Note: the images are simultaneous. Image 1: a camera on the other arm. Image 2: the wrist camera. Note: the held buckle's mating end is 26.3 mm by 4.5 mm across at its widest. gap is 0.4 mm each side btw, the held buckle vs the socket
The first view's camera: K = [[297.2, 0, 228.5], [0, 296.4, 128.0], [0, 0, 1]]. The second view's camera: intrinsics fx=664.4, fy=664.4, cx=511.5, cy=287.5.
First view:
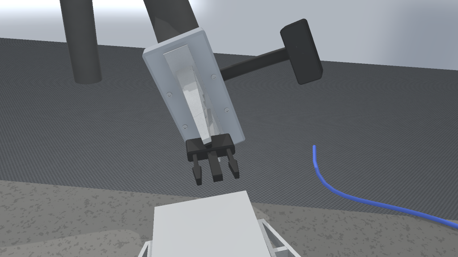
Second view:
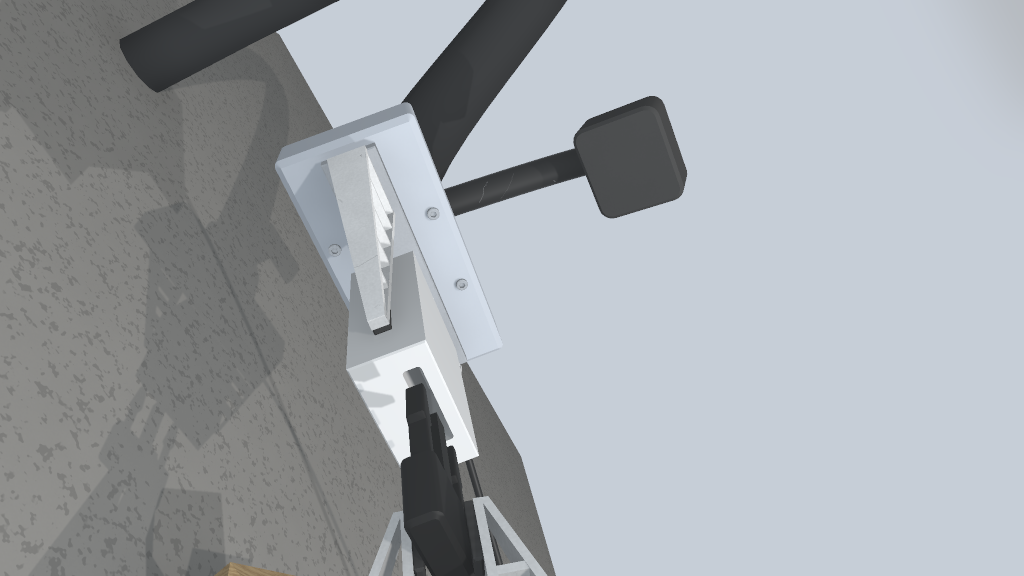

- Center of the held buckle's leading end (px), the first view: x=218, y=178
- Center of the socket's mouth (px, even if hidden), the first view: x=206, y=208
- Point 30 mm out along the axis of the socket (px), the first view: x=200, y=173
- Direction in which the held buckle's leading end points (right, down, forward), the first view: [0.19, 0.43, -0.88]
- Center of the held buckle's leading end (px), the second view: x=431, y=421
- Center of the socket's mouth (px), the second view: x=428, y=406
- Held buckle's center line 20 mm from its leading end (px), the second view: x=438, y=479
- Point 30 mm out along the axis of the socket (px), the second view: x=438, y=482
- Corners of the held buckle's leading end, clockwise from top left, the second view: x=404, y=389, x=422, y=382, x=456, y=452, x=439, y=458
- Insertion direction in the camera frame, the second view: [-0.19, -0.45, 0.87]
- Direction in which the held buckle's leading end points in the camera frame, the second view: [-0.18, -0.46, 0.87]
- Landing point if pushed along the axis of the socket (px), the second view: x=425, y=378
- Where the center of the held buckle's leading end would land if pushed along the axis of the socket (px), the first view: x=223, y=200
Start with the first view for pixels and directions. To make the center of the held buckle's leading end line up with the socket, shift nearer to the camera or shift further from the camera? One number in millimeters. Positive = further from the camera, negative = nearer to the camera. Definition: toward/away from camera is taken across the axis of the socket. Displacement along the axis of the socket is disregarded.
2.0
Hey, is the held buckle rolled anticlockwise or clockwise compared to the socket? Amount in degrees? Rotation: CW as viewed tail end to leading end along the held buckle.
0°
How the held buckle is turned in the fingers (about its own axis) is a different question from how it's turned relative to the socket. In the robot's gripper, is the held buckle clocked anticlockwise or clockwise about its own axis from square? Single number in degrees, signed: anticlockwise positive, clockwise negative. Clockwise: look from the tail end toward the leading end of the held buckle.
15
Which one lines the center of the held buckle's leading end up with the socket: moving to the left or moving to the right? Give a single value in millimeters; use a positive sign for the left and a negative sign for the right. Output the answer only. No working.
9.2
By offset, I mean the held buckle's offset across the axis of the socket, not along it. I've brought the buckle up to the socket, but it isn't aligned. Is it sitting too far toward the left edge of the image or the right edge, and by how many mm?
The right edge, 9.2 mm
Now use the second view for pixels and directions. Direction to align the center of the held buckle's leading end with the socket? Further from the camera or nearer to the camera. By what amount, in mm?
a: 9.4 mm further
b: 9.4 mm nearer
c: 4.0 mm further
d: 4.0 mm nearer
a
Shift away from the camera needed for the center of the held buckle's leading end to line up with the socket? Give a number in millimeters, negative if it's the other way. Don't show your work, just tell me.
9.4
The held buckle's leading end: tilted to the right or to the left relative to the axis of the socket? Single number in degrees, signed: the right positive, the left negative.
0
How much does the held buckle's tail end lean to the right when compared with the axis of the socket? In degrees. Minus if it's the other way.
0
